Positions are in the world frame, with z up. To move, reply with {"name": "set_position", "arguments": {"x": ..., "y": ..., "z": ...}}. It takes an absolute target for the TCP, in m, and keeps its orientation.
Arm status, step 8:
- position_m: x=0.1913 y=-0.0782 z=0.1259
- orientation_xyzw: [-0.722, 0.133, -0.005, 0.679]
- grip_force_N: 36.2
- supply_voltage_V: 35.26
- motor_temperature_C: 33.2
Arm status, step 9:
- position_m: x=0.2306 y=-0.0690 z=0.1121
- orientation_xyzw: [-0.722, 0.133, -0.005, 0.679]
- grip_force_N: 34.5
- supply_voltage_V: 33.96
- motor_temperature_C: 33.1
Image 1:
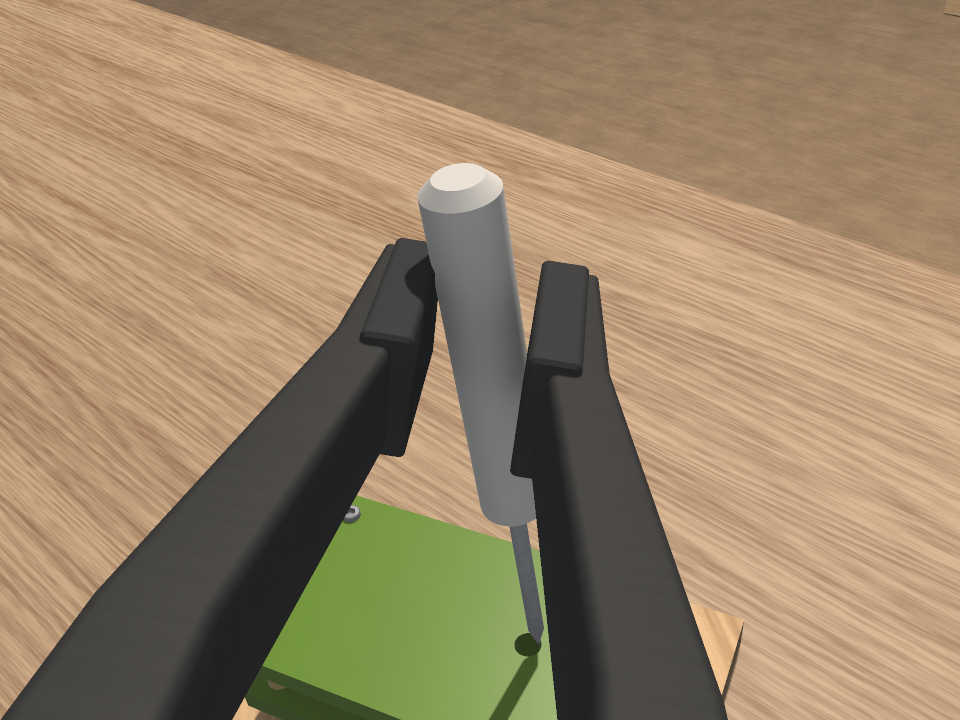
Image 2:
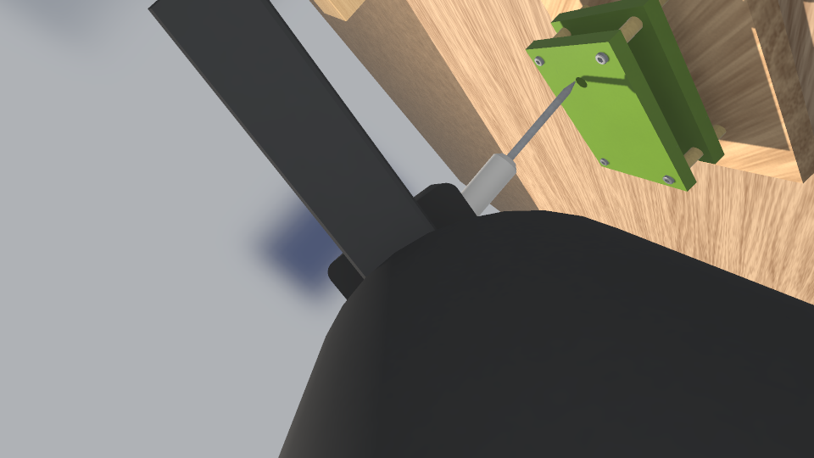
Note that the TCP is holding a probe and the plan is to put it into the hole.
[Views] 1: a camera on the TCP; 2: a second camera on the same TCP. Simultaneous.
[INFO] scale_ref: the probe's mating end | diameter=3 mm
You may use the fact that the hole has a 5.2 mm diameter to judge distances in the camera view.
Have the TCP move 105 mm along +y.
{"name": "set_position", "arguments": {"x": 0.2306, "y": 0.0360, "z": 0.1121}}
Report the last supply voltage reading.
33.96 V
